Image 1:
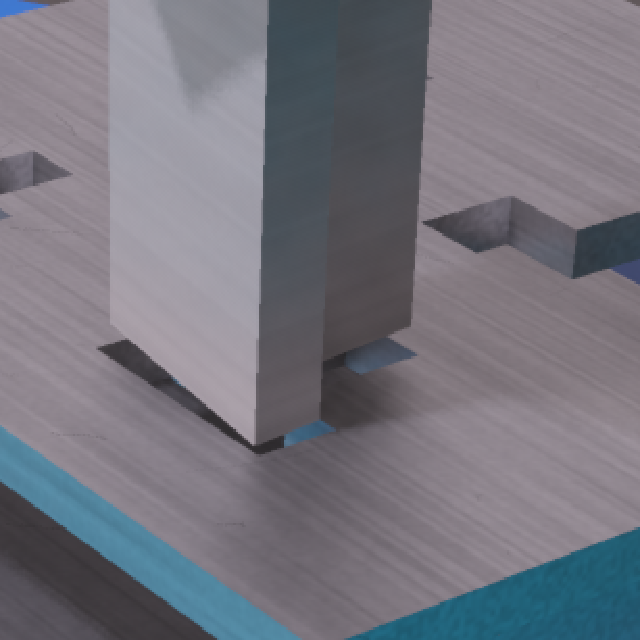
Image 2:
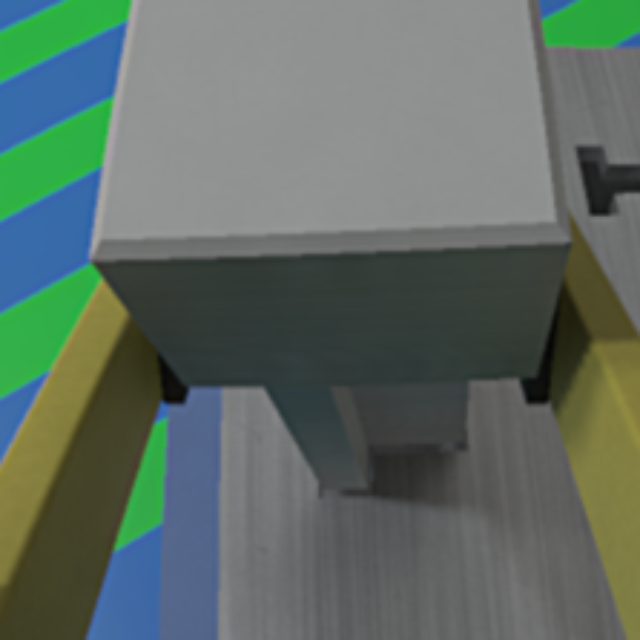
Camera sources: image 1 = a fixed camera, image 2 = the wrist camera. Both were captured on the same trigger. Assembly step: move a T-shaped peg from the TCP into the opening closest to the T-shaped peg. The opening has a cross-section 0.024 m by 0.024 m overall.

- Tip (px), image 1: (283, 343)
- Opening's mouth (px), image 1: (281, 366)
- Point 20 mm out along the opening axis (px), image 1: (293, 162)
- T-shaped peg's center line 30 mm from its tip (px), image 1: (293, 49)
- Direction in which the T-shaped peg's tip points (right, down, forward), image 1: [-0.02, 0.78, 0.62]
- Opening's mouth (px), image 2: (392, 424)
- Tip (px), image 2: (393, 419)
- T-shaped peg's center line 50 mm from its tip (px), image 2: (370, 292)
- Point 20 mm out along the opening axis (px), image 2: (398, 373)
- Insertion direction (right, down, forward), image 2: [-0.04, 0.59, 0.80]
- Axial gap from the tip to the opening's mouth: 2.3 mm
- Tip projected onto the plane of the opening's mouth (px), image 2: (392, 424)
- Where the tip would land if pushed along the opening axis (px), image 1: (282, 366)

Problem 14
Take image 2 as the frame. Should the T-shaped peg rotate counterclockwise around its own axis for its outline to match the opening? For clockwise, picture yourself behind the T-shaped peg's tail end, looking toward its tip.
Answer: Yes

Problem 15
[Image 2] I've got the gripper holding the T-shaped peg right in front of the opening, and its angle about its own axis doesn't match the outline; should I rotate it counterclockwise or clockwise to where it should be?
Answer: Rotate it 2° counterclockwise.

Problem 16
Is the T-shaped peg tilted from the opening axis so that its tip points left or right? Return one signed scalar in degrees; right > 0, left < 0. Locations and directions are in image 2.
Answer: 5

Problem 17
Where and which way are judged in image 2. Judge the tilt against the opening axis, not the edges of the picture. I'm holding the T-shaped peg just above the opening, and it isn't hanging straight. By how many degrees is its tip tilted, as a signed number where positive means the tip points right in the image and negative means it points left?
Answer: 5°

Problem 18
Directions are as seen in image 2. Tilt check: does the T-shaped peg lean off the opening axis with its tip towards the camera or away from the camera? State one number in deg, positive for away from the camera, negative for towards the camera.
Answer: 6

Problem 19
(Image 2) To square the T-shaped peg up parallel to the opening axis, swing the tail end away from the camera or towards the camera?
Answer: Away

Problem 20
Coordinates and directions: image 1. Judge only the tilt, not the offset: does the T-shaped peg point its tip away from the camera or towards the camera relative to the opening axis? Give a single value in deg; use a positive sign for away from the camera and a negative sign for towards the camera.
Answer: 8
